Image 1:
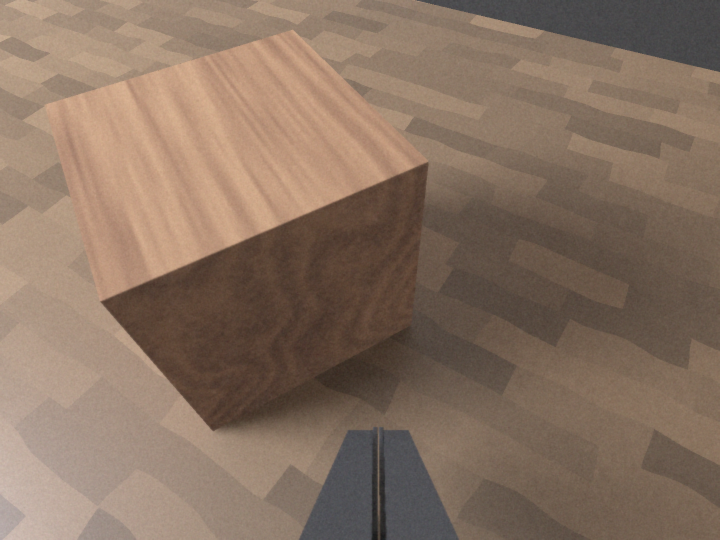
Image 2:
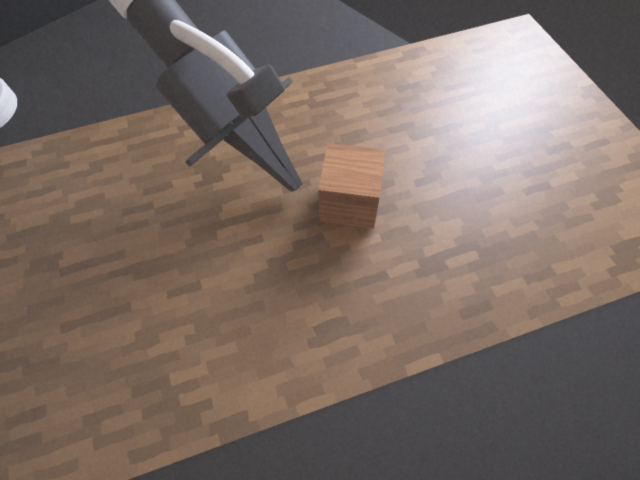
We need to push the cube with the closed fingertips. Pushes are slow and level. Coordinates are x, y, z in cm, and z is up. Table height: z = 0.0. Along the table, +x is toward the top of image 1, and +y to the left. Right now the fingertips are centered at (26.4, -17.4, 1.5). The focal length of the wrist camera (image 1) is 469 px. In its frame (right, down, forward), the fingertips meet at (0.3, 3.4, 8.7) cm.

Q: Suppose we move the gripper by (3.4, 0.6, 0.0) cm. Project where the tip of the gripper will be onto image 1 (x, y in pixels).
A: (348, 300)

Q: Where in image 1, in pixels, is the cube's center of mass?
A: (252, 229)

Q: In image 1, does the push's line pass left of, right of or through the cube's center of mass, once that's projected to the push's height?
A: Right of it

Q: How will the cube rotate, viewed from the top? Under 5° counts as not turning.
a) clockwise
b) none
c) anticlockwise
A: c
